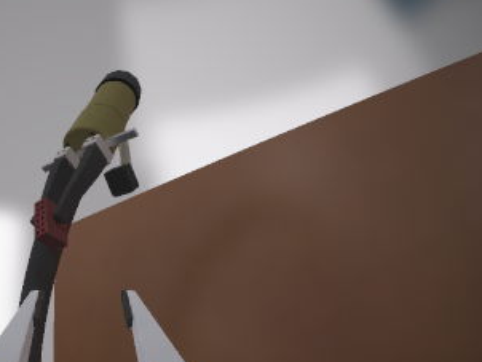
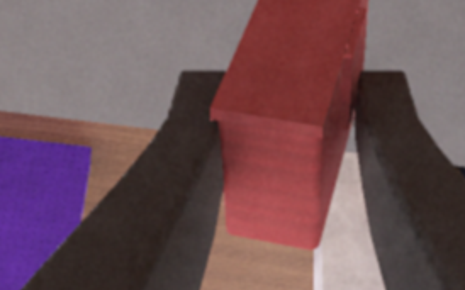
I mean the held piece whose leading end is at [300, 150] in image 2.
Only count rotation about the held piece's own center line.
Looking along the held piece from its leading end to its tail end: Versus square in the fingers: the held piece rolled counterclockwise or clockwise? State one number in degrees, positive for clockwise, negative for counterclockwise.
-13
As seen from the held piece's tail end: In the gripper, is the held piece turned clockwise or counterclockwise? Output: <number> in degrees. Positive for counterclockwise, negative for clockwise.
-13
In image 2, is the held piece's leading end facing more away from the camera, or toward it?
Away
